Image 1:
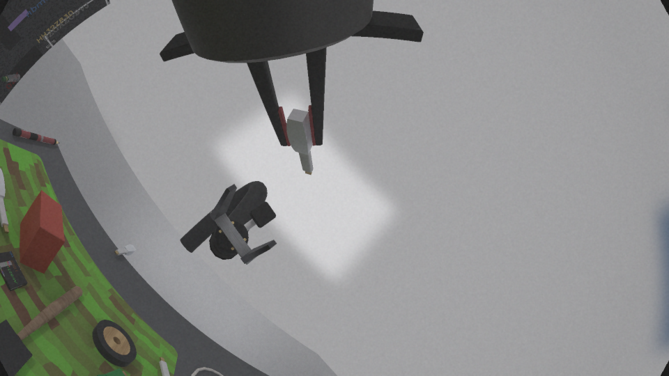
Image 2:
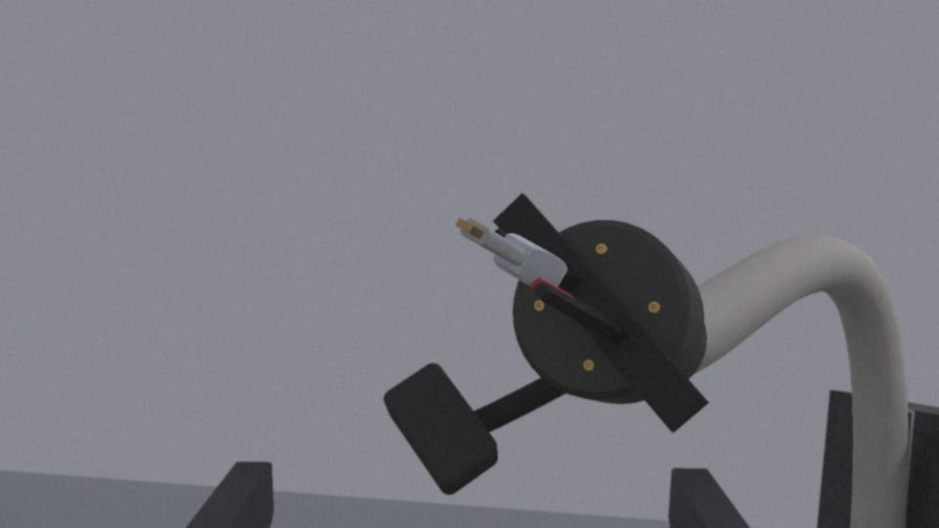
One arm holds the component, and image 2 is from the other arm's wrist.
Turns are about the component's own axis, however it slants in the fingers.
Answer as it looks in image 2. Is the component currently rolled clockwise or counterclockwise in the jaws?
Counterclockwise
